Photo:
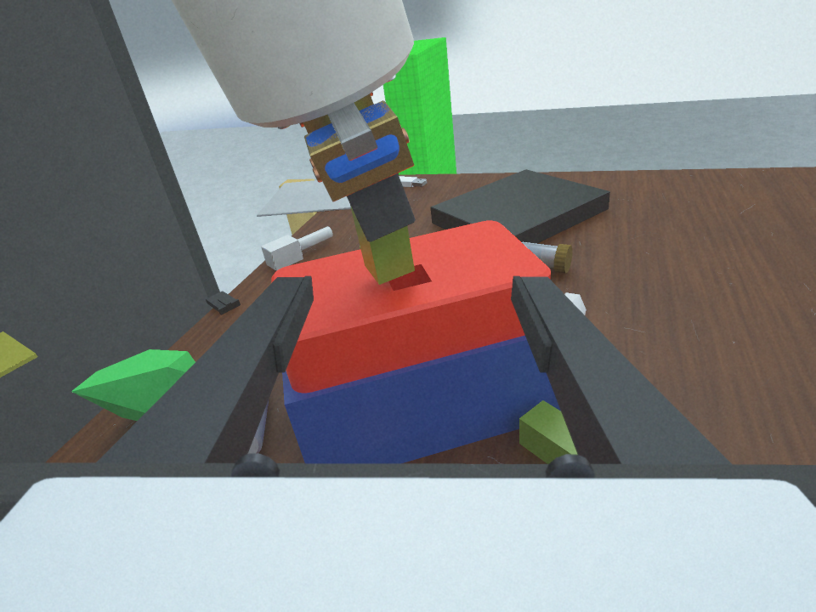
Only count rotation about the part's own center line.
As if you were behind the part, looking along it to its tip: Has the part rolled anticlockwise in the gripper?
Yes

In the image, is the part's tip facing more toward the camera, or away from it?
Away
